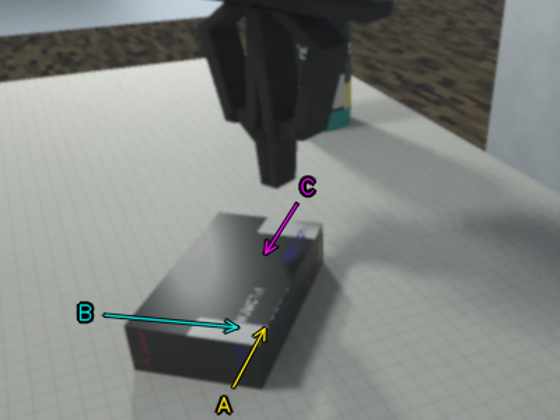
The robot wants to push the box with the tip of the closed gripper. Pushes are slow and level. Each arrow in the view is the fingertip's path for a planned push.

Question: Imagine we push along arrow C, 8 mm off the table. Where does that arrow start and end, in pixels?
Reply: From [296, 203] to [265, 253]

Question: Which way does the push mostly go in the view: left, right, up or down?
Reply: down

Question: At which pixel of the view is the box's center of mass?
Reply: [237, 289]

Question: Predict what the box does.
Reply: It slides along with almost no turn.
